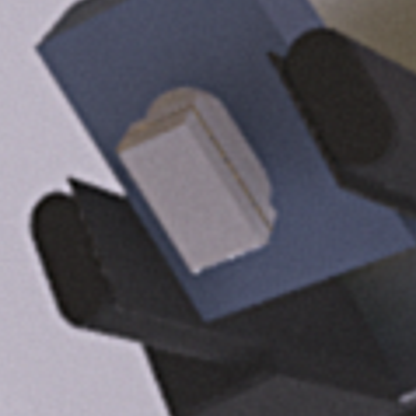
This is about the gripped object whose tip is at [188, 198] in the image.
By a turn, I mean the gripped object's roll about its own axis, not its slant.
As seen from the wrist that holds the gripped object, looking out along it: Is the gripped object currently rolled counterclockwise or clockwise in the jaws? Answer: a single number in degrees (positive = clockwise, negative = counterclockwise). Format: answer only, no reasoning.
-7

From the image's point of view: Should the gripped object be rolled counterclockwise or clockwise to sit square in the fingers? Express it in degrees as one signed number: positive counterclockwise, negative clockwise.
7
